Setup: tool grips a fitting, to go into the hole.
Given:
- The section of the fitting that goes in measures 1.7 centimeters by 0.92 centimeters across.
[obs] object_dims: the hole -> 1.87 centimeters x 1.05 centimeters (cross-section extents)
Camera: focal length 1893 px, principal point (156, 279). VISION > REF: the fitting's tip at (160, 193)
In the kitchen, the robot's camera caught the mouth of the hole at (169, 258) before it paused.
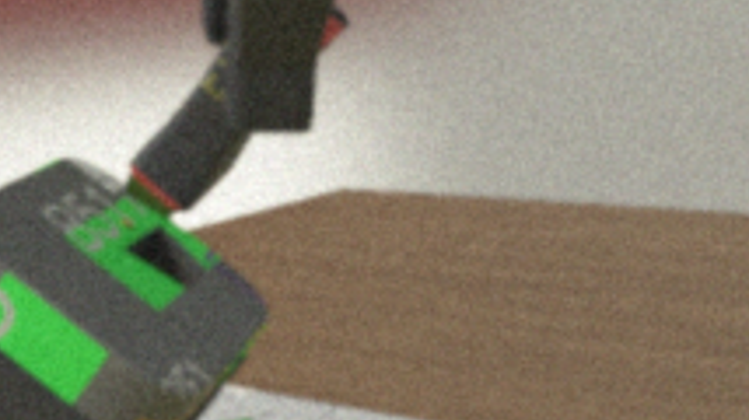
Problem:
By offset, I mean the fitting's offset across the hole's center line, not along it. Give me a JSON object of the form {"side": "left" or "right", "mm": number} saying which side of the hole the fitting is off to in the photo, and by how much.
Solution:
{"side": "left", "mm": 6.9}
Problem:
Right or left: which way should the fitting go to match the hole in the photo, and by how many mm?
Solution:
Right, 6.9 mm
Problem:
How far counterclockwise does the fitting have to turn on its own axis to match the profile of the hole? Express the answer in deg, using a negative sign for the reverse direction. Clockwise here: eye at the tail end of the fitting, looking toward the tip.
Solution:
-0.9
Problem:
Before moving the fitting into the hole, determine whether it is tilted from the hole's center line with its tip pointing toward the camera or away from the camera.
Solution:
Away
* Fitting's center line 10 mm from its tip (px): (195, 148)
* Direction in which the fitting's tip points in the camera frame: [-0.52, 0.64, 0.57]
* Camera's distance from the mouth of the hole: 28.4 cm
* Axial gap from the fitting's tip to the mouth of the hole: 7.1 mm
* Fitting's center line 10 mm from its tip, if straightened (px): (197, 141)
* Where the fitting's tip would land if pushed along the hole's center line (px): (133, 230)
